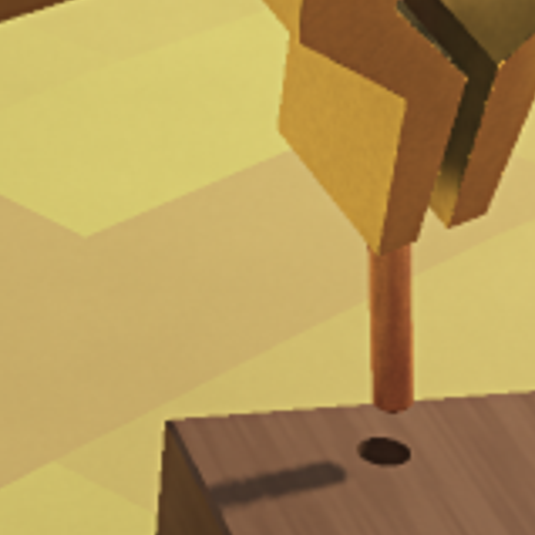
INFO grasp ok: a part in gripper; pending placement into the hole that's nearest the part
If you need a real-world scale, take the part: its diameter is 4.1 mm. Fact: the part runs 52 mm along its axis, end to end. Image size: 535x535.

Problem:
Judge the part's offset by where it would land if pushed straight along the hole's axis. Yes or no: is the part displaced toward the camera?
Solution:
Yes
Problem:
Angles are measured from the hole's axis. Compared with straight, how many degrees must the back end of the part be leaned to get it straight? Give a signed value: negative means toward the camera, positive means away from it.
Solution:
+5.3°
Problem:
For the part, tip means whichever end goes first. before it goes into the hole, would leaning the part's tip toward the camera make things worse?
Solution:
no
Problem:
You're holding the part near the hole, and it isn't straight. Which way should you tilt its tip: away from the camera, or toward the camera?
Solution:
toward
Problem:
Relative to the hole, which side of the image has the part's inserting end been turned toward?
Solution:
Right
